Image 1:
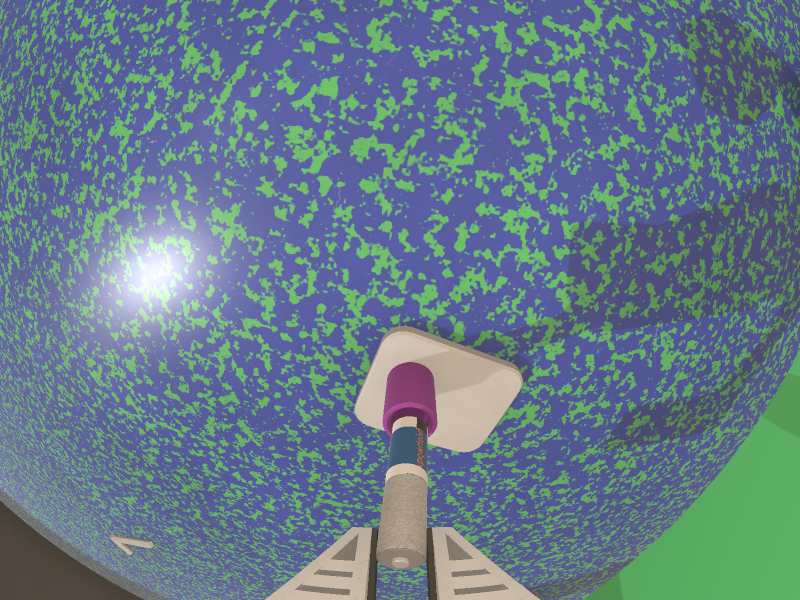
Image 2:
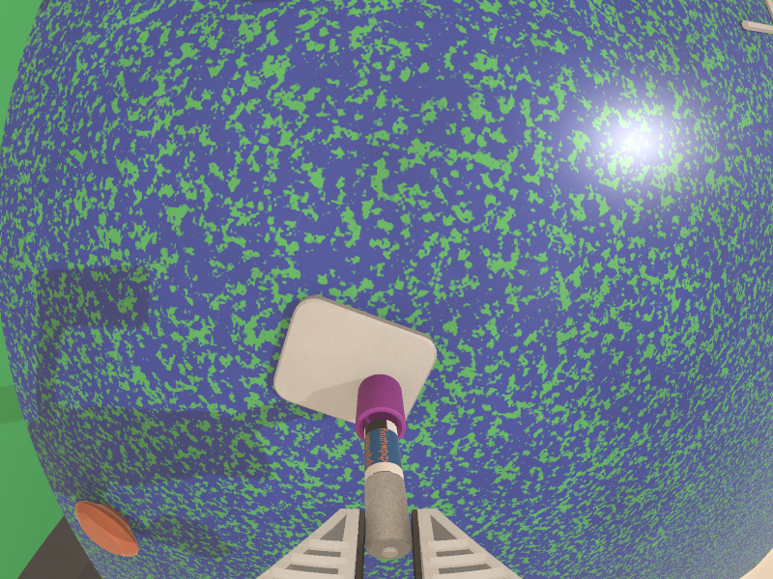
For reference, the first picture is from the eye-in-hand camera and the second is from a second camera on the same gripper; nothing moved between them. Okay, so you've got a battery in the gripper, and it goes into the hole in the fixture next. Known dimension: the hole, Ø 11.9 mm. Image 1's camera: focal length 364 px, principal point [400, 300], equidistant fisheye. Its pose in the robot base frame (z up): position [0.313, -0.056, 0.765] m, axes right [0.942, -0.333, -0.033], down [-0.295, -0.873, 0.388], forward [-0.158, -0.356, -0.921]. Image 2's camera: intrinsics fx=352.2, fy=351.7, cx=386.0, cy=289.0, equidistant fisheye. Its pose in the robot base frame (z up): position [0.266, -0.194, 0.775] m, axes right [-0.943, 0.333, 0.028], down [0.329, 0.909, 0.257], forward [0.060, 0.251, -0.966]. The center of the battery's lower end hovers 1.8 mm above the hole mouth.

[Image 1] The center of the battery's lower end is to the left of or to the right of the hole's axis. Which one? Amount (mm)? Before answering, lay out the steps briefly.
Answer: Tip at [409, 429], hole at [409, 424]
Gap along the axis ≈ 1.8 mm
Pushed straight in, it lands at [409, 425]
Its miss has a component of 0.0 px to the right
Scale that way ≈ 3.35 px/mm
Offset = 0.0 / 3.35 = 0.0 mm
So: 0.0 mm

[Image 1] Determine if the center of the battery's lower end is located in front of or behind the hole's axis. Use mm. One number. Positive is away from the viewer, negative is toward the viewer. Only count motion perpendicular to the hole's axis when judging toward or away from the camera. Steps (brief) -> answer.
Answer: Image 1: tip at [409, 429], hole at [409, 424]
Image 2: tip at [380, 431], hole at [380, 428]
Let g be the gap along the axis, d the offset away from image 1's camera, and s the offset to the right in image 1
s ≈ 0.0 mm
In image 1 it looks 1.4 mm out along the axis: 0.67 g + 0.74 d = 1.4
In image 2 it looks 0.9 mm out along the axis: 0.61 g - 0.79 d - 0.01 s = 0.9
Solving: g = 1.8 mm, d = 0.3 mm
So: 0.3

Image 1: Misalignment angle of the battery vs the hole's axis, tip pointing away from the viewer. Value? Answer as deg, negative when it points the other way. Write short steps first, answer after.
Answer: Tip at [409, 429]
30 mm back along its center line: [404, 509]
If it were straight, that would be at [408, 512]
The difference has a component of 2.8 px toward the viewer
At about 2.27 px/mm, that's 2.8 / 2.27 = 1.2 mm
Its back end leans asin(1.2 / 30) = 2° that way, so its tip points away from the viewer
So: 2

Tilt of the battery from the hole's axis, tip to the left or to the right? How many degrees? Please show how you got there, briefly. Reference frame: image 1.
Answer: Tip at [409, 429]
30 mm back along its center line: [404, 509]
If it were straight, that would be at [408, 512]
The difference has a component of 3.8 px to the left
At about 4.3 px/mm, that's 3.8 / 4.3 = 0.9 mm
Its back end leans asin(0.9 / 30) = 2° that way, so its tip points to the right
So: 2° right
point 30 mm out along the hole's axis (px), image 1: [408, 506]
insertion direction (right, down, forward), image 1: [0.03, -0.39, 0.92]
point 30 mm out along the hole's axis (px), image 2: [382, 497]
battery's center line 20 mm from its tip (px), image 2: [383, 476]
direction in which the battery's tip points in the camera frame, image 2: [-0.06, -0.30, 0.95]
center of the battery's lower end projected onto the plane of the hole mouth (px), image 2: [380, 427]
